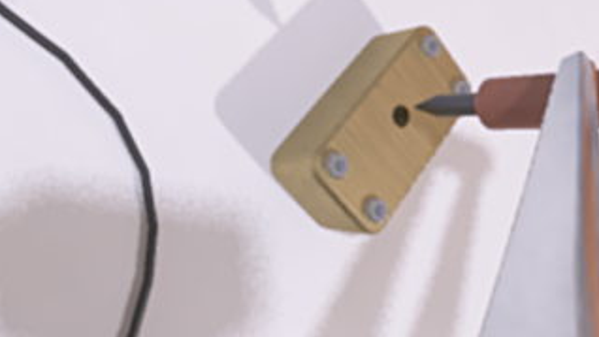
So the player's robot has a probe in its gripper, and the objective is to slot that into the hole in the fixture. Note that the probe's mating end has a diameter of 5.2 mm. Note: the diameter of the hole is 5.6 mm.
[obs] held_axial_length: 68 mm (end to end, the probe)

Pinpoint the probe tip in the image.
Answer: (415, 107)
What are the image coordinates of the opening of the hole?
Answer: (401, 116)
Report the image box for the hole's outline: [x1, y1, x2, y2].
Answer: [392, 104, 410, 127]
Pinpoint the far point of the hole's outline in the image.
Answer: (410, 115)
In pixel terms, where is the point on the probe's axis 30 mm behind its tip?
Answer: (518, 102)
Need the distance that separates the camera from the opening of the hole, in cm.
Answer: 16.3 cm
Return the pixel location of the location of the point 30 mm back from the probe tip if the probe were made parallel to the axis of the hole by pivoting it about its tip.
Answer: (513, 97)
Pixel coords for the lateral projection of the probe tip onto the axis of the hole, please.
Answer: (420, 114)
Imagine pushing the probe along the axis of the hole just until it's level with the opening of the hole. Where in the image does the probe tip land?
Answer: (396, 108)
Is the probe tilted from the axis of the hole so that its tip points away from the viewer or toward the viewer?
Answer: toward
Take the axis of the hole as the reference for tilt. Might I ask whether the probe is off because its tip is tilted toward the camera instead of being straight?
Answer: Yes
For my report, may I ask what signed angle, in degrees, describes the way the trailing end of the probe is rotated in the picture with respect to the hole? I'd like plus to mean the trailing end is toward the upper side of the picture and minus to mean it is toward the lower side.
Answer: -2°
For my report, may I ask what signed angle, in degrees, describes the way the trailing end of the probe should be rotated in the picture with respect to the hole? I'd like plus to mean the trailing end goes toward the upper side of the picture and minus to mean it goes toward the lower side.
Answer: +2°
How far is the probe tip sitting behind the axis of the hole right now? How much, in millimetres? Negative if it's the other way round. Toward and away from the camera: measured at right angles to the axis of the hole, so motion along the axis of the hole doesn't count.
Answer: -1
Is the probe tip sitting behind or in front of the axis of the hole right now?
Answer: in front
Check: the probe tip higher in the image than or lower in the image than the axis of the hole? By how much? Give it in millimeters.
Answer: higher, 2 mm
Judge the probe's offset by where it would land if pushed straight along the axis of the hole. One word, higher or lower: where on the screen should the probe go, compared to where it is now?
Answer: lower
